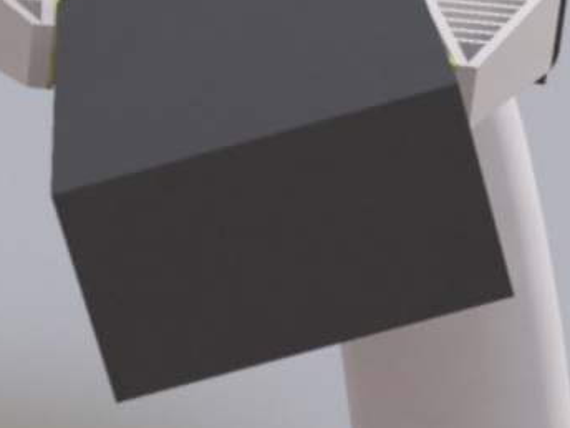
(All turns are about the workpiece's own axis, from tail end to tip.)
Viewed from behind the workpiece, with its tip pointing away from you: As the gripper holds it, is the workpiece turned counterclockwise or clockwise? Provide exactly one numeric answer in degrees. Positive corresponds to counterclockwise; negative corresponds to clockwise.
-22

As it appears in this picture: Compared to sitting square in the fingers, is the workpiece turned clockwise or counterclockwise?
counterclockwise

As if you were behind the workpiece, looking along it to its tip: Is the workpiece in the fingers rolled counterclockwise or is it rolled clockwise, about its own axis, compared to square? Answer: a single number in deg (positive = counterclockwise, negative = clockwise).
-22

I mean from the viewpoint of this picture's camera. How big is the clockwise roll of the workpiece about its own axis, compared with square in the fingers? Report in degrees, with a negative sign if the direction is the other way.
-22
